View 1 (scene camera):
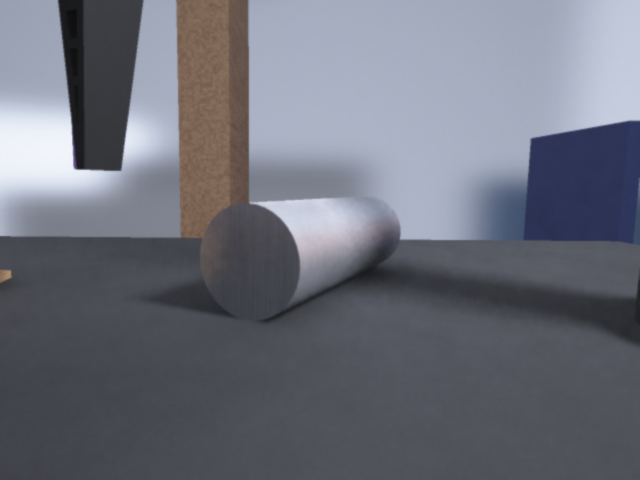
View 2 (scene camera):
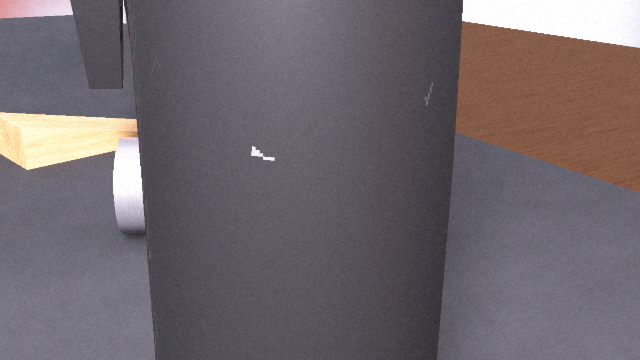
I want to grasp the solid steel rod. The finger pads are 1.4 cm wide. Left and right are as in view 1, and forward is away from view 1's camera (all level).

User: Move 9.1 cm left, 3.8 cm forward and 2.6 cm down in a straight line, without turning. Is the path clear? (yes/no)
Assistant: yes
